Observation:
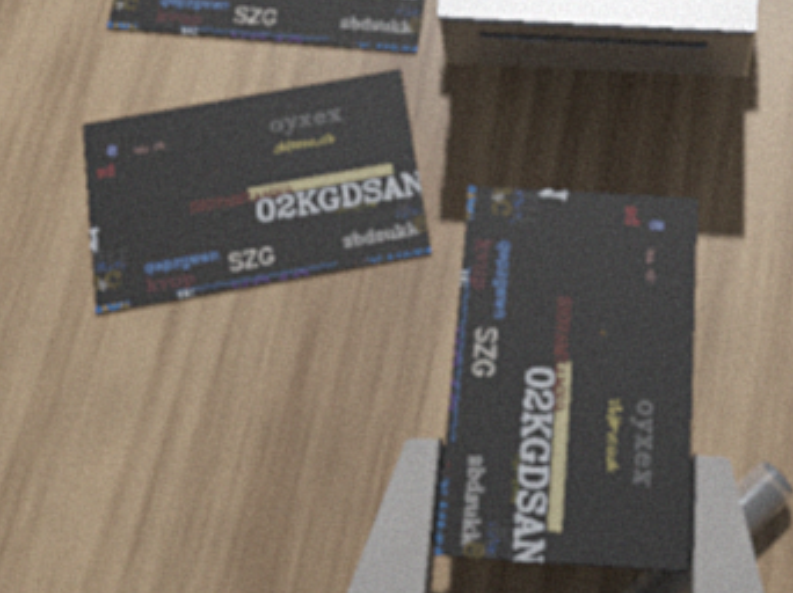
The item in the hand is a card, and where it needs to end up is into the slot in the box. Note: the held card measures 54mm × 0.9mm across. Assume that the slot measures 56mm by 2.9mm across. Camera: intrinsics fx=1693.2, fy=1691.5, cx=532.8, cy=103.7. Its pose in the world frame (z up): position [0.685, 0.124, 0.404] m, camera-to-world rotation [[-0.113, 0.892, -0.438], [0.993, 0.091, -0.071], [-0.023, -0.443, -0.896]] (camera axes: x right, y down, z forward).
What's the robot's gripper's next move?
It's lined up and straight, so push it straight in.

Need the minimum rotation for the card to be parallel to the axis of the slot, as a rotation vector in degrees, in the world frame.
[0, 0, 0]

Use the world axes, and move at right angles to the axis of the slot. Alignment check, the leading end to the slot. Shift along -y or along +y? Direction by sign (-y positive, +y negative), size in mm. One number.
-0.3

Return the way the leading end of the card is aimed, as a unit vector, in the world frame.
[-1.00, -0.05, 0.00]
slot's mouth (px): (593, 40)
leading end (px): (583, 192)
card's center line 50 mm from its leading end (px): (570, 399)
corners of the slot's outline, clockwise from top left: (479, 31), (708, 42), (707, 48), (479, 37)
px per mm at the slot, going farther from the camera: 1.9
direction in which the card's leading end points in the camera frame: [0.07, -0.89, 0.44]
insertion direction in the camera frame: [0.07, -0.90, 0.44]
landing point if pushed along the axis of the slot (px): (592, 40)
